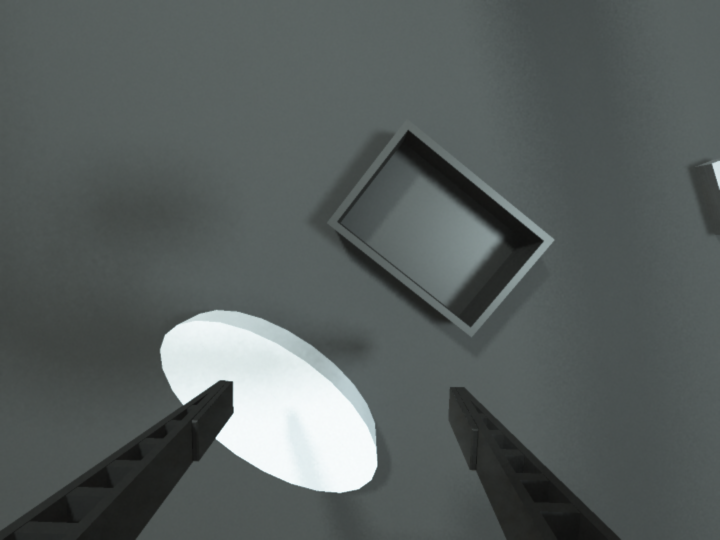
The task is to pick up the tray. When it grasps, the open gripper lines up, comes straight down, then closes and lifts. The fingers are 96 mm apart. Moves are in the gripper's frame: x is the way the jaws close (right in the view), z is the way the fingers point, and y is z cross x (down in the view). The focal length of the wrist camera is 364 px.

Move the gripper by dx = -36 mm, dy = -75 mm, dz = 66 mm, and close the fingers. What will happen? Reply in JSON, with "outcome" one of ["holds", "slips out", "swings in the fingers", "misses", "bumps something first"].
{"outcome": "holds"}

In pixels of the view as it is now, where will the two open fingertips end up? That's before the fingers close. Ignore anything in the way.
(212, 228) and (370, 231)
